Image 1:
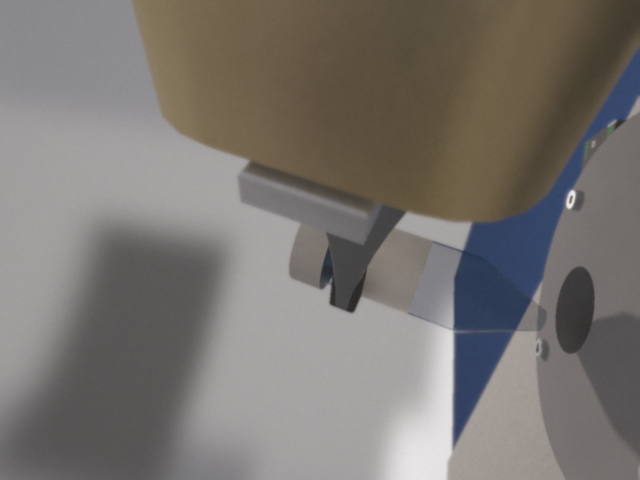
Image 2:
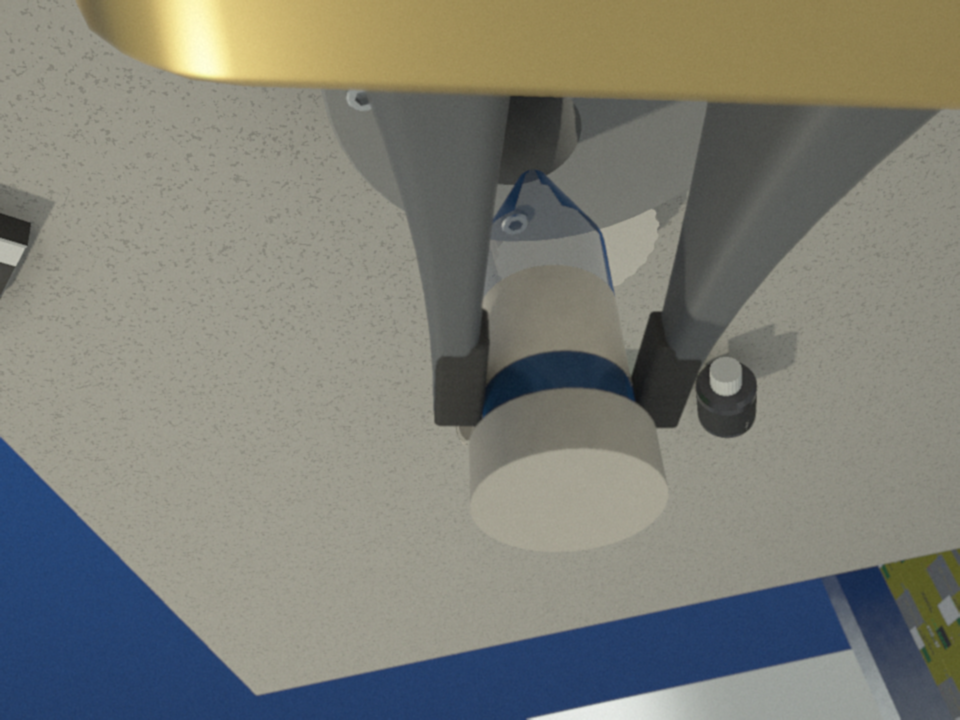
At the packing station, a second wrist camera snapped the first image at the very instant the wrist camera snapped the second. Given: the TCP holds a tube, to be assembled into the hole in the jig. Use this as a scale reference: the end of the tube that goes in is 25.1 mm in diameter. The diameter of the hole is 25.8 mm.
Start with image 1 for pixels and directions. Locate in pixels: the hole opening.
(573, 309)
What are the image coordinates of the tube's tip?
(542, 320)
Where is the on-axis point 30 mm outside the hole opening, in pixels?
(468, 290)
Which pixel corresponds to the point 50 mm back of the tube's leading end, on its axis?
(386, 265)
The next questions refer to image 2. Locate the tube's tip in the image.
(532, 181)
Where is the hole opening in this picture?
(521, 138)
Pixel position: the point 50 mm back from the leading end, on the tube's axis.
(552, 363)
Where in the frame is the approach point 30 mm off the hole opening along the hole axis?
(555, 241)
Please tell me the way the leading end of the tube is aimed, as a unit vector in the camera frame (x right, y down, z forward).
[-0.03, -0.76, 0.65]
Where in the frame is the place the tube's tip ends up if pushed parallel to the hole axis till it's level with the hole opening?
(525, 160)
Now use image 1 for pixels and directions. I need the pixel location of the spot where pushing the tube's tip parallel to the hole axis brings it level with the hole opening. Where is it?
(565, 325)
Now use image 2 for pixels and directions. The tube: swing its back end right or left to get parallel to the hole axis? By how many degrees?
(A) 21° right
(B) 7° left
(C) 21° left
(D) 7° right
D
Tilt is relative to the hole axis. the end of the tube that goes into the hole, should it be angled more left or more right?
left
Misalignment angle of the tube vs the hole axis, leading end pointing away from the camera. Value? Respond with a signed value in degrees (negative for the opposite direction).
7
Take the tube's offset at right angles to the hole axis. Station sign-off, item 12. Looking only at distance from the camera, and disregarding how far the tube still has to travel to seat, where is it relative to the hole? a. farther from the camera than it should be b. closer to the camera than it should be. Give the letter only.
a
